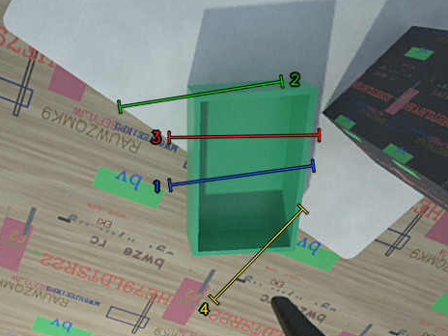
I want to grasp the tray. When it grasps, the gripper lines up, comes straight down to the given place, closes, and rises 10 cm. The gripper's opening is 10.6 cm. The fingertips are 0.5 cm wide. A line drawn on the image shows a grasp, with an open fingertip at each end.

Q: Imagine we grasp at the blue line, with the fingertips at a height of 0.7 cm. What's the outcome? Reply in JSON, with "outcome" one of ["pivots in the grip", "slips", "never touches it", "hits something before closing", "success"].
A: {"outcome": "success"}
